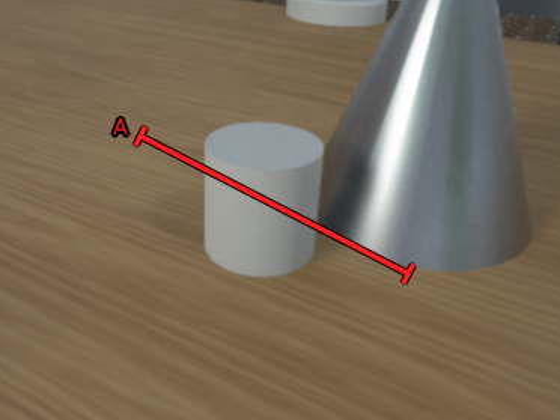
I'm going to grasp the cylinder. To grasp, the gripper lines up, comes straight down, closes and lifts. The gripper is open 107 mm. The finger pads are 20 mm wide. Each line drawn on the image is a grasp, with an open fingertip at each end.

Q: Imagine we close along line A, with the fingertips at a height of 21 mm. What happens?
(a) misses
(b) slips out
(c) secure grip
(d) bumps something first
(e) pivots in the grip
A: c
